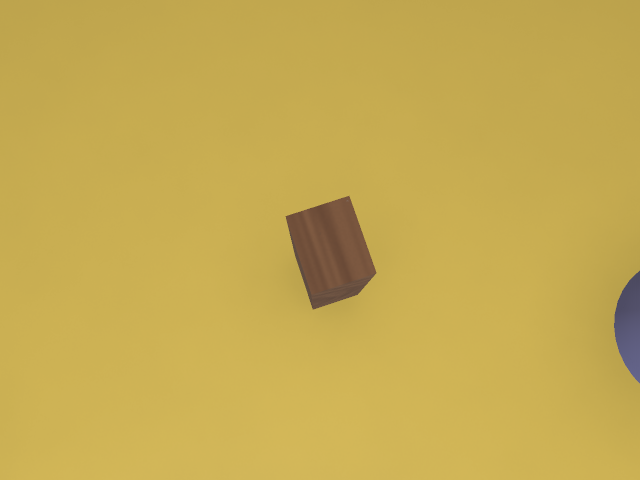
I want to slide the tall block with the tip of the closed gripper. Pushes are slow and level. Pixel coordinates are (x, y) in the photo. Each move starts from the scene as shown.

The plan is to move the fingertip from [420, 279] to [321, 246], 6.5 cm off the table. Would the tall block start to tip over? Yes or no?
Yes

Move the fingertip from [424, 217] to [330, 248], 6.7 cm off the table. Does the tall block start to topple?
Yes
